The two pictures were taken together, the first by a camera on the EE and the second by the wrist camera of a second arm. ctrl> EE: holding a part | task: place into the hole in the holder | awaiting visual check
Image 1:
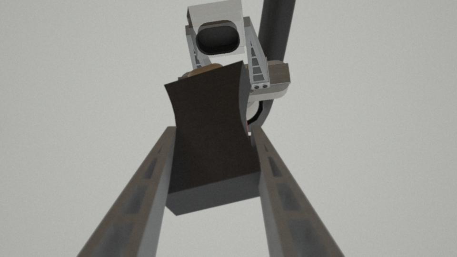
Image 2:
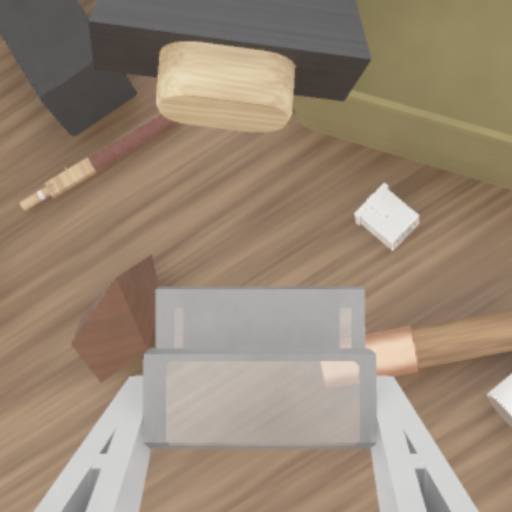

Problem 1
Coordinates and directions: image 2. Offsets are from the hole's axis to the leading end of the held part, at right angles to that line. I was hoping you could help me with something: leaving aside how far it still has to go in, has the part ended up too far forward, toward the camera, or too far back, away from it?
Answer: forward

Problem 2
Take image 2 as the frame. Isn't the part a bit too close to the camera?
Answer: Yes

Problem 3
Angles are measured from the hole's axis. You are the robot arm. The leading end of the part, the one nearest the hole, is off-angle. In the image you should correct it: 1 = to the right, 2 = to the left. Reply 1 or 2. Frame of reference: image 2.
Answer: 1

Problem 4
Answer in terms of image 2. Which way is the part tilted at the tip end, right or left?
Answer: Left

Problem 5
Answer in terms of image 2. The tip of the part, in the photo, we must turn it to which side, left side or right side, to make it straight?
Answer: right

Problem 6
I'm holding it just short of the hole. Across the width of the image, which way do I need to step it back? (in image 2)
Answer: To the right.
